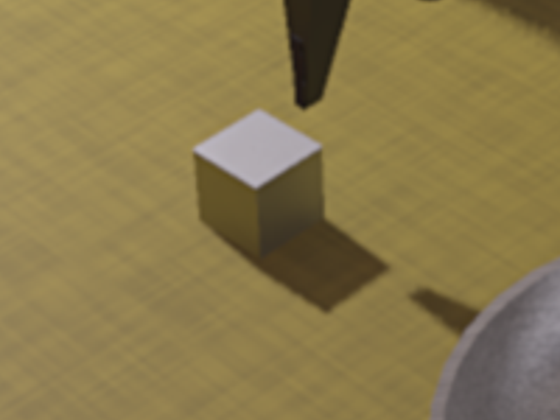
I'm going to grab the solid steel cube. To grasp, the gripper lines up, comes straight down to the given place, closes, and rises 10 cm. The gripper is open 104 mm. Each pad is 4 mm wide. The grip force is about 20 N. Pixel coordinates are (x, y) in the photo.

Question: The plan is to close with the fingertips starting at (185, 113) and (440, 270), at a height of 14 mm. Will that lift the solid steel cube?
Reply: Yes.
